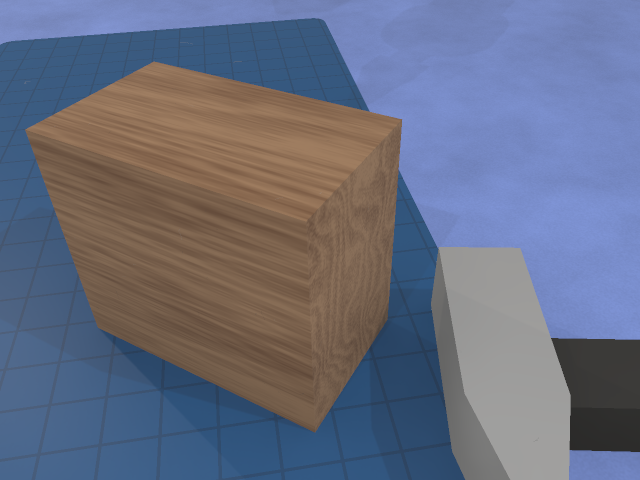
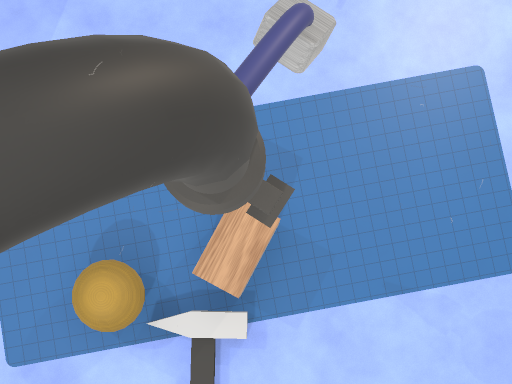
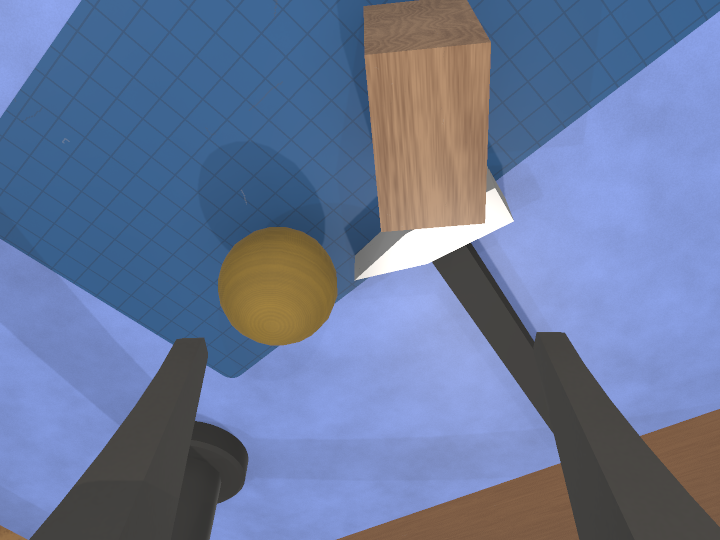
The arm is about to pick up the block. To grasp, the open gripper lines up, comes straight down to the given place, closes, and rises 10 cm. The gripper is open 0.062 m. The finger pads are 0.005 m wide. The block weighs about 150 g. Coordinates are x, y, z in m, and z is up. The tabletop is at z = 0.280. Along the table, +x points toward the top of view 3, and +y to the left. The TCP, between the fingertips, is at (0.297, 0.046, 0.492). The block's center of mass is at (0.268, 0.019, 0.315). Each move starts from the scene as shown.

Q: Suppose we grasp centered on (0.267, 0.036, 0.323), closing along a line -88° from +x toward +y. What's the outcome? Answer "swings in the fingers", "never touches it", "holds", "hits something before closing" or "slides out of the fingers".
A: hits something before closing

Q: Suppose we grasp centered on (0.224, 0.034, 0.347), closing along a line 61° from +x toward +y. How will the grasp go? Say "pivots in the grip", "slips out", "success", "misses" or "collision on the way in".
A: slips out

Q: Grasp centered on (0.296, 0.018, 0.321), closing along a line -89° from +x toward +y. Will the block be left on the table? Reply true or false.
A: false

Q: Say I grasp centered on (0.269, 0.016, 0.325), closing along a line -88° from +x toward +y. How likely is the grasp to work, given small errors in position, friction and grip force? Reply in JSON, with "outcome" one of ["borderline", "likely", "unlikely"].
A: {"outcome": "likely"}

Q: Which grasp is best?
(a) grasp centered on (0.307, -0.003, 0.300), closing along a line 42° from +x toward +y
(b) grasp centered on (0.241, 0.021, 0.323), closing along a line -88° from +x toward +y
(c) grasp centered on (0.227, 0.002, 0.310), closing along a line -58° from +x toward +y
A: (b)

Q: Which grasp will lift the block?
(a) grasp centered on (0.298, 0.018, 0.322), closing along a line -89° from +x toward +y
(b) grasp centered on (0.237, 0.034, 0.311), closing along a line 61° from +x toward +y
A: (a)
